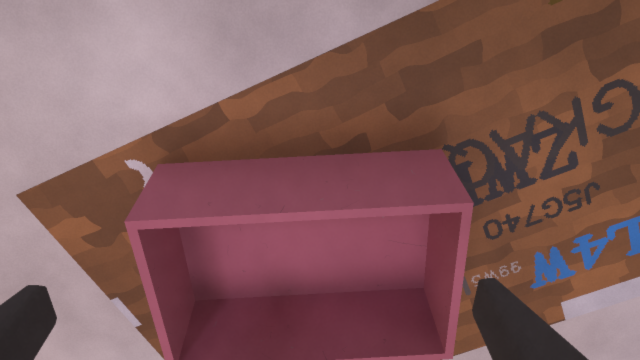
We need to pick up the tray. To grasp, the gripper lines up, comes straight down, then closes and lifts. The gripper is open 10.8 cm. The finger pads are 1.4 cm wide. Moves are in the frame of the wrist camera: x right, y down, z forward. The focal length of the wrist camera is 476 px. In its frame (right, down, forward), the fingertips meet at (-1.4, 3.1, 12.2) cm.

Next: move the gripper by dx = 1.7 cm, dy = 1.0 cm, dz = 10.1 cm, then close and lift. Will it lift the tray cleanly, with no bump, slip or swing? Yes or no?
No

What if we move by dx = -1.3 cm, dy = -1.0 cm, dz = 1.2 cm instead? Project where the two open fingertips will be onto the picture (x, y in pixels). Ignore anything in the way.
(28, 255) and (414, 250)

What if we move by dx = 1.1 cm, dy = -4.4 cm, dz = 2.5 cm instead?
(133, 137) and (482, 135)

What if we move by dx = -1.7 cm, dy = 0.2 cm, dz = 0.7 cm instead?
(4, 301) and (405, 295)

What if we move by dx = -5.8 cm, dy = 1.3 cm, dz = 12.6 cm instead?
(76, 264) and (285, 262)
